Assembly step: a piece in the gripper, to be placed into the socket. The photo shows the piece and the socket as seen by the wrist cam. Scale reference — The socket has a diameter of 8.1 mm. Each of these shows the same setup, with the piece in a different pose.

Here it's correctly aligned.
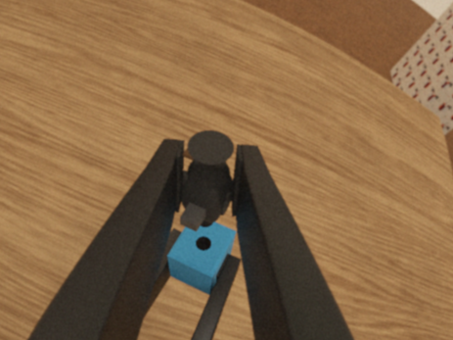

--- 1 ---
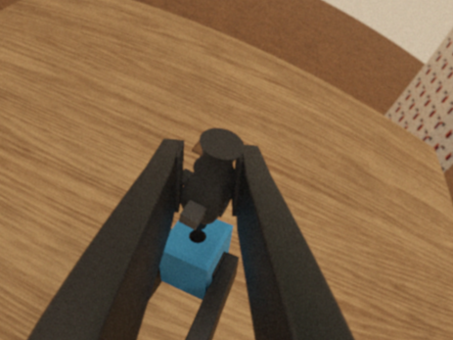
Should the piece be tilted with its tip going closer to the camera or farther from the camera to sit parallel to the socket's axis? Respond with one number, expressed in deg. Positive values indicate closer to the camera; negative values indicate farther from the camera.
5

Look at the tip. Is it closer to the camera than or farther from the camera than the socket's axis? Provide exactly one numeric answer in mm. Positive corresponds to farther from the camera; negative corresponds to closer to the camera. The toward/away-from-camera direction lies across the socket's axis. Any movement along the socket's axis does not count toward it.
0

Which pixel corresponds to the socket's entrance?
[197, 236]

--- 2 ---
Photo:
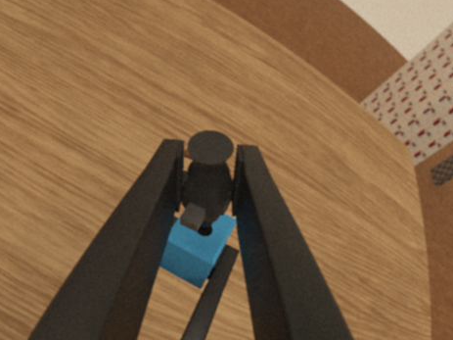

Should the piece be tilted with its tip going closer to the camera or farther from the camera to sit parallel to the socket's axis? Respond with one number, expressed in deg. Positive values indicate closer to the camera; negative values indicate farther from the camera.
6

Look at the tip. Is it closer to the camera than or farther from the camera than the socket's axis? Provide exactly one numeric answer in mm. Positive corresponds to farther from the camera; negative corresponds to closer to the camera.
-1

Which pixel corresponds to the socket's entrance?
[204, 228]

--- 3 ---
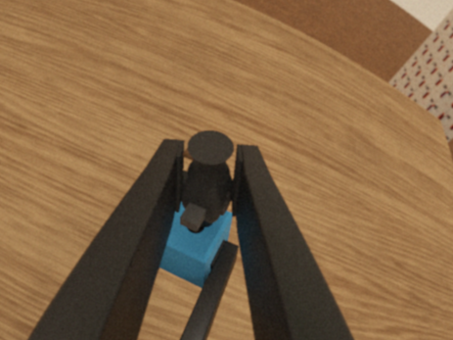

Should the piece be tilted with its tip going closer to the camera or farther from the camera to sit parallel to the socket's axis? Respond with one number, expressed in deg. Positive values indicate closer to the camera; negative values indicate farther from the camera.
3

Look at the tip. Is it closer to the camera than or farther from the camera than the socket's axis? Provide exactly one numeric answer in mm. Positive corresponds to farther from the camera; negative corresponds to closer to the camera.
2

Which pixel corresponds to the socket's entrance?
[195, 225]
